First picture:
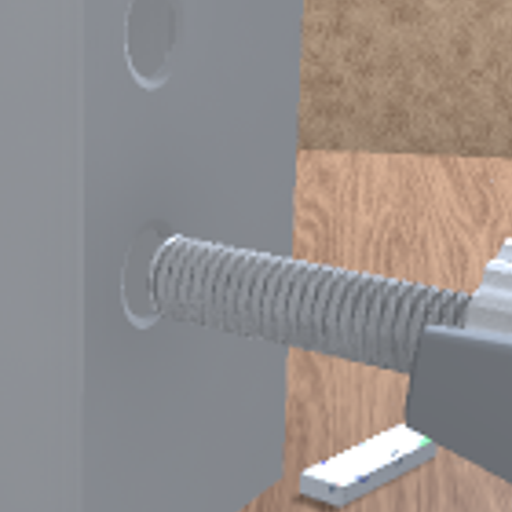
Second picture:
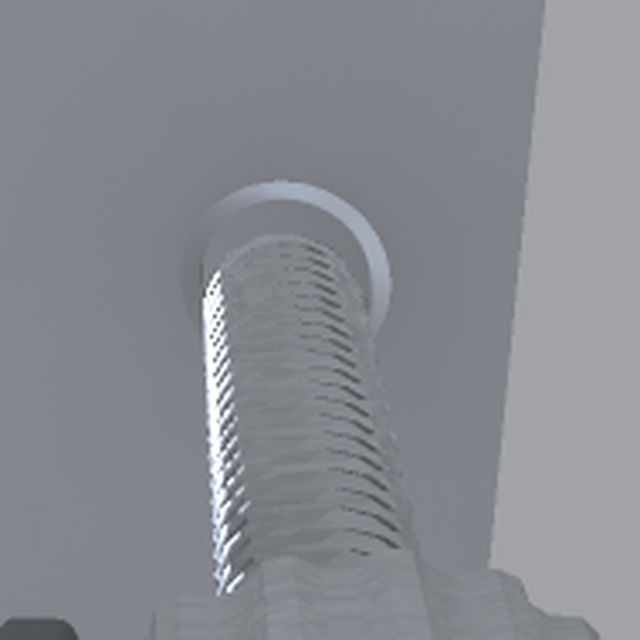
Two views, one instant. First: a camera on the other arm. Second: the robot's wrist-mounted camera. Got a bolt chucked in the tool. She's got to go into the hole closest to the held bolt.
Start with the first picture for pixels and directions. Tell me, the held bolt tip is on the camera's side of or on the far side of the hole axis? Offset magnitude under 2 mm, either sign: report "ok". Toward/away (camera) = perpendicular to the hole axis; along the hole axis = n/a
ok
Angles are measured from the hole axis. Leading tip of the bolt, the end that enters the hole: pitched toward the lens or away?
Away
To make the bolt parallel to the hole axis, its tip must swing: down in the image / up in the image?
down
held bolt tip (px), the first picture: (169, 275)
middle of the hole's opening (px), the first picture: (150, 273)
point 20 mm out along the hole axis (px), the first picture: (244, 289)
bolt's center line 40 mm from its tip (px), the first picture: (355, 316)
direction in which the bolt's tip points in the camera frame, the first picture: [-0.80, -0.18, 0.57]
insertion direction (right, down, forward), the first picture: [-0.86, -0.15, 0.49]
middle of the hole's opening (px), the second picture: (286, 285)
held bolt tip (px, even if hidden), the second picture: (282, 306)
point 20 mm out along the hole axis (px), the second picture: (275, 386)
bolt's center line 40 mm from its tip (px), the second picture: (314, 542)
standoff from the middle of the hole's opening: 4.1 mm
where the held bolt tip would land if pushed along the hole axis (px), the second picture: (284, 287)
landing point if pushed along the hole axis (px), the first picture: (151, 272)
